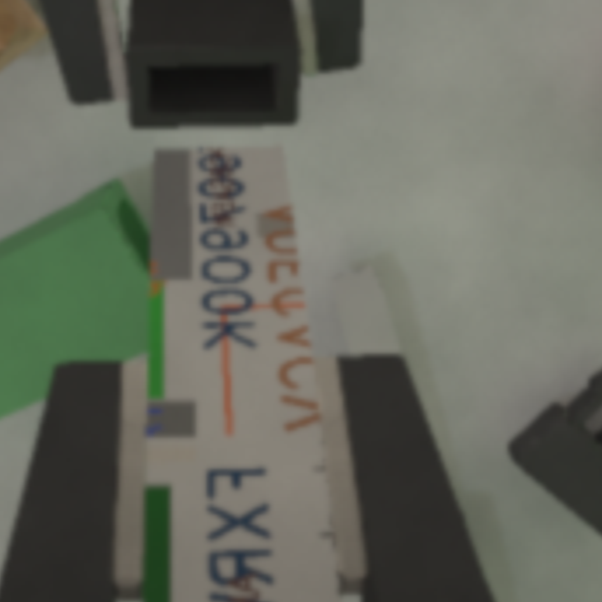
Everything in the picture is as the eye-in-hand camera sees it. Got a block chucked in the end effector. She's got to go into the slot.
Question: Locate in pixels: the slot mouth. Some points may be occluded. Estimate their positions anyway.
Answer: [213, 89]

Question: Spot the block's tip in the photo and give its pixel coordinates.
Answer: [218, 161]

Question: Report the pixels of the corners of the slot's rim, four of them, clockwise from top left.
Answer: [147, 66], [279, 63], [278, 110], [149, 113]

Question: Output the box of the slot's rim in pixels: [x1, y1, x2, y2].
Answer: [147, 63, 279, 113]

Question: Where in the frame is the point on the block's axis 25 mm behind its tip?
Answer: [225, 299]

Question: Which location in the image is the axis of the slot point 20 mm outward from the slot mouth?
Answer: [218, 177]

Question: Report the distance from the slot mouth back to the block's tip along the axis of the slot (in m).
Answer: 0.0167

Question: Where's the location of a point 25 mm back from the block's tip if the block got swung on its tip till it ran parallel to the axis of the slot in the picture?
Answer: [225, 299]

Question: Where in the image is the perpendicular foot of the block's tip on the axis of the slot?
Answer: [218, 161]

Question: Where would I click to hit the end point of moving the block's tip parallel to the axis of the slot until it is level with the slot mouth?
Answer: [213, 89]

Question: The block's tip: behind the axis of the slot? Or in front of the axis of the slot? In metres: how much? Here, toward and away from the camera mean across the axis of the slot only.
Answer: 0.0000 m
